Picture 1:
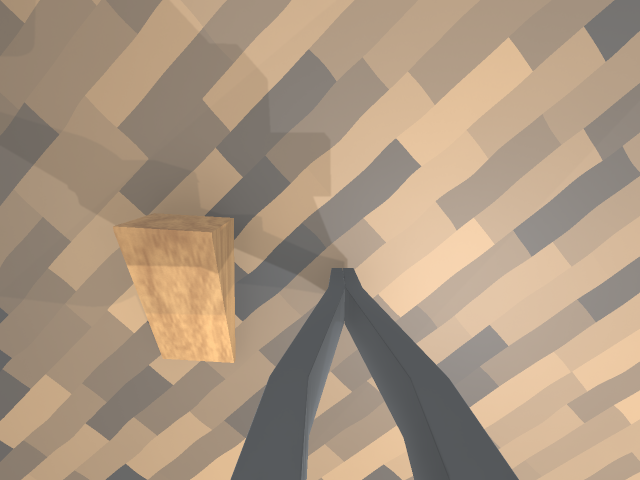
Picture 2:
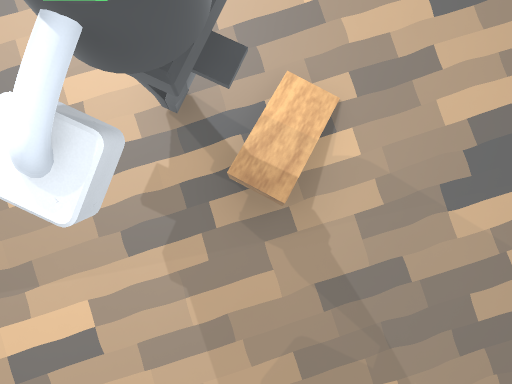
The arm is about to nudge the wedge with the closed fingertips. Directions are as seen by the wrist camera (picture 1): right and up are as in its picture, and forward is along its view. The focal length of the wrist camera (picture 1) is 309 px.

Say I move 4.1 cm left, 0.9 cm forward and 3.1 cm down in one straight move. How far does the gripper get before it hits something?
All the way
